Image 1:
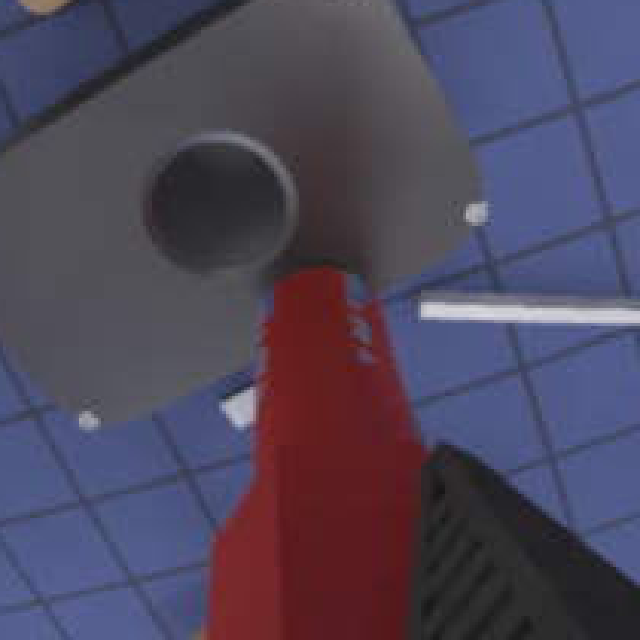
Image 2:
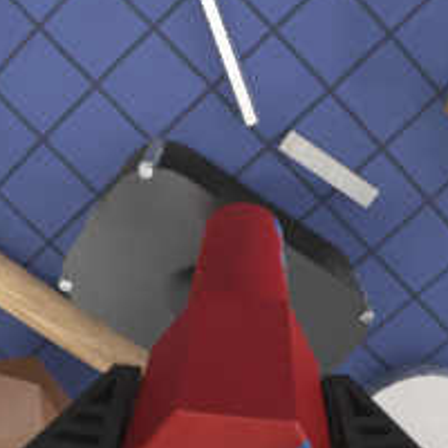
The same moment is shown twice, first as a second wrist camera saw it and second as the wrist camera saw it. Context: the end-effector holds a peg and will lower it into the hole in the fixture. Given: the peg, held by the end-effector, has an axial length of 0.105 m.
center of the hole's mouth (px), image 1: (218, 207)
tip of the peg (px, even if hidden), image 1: (319, 323)
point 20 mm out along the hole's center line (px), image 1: (209, 249)
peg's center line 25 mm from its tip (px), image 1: (327, 388)
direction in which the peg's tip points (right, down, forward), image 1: [-0.08, -0.27, 0.96]
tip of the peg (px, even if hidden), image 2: (242, 237)
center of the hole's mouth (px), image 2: (206, 298)
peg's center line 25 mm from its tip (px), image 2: (240, 272)
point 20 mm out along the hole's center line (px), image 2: (204, 330)
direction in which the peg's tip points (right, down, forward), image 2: [0.05, -0.20, 0.98]
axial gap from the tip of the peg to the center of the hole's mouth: 6.5 mm
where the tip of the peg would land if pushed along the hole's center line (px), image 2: (242, 228)
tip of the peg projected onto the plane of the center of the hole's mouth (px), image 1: (318, 308)

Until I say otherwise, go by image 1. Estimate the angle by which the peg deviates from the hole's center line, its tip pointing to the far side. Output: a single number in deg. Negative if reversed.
2.1

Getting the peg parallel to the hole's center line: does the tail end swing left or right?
left

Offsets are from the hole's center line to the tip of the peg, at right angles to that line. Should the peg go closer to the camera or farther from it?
Closer

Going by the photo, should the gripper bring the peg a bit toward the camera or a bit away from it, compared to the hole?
A bit toward the camera, 19.3 mm.
